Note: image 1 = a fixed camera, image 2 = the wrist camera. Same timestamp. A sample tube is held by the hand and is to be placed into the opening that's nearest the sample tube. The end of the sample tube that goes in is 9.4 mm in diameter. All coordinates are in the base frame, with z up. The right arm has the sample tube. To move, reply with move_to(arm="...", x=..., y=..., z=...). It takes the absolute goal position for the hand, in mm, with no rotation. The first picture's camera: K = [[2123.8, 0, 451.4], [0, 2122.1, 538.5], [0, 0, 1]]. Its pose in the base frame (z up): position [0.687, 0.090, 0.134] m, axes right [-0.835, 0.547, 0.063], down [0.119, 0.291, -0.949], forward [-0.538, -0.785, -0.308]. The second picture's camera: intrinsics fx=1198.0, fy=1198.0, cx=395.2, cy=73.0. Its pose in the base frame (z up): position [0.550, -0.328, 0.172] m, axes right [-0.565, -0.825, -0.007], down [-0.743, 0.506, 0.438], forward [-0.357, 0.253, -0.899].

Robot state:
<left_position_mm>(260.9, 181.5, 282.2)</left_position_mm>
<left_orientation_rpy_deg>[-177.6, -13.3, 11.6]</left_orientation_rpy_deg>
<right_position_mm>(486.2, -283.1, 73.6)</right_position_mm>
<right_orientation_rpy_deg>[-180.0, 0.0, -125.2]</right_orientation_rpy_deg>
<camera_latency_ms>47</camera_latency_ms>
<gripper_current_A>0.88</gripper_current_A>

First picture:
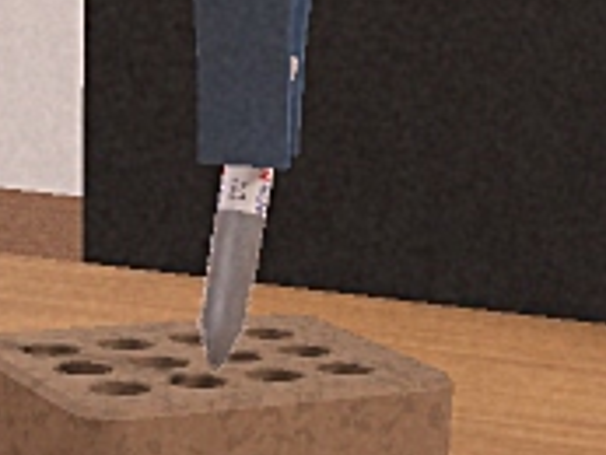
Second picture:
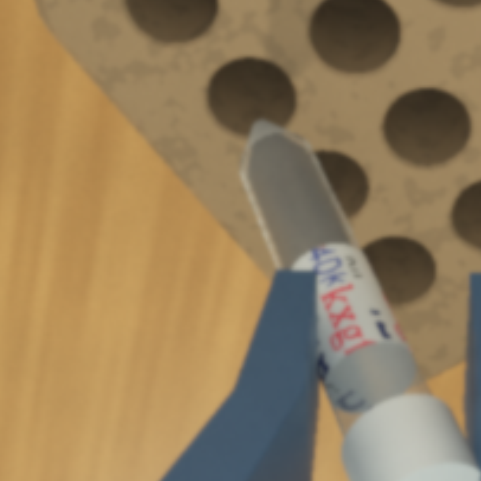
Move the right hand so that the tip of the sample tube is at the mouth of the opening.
move_to(arm="right", x=489.5, y=-283.8, z=71.7)
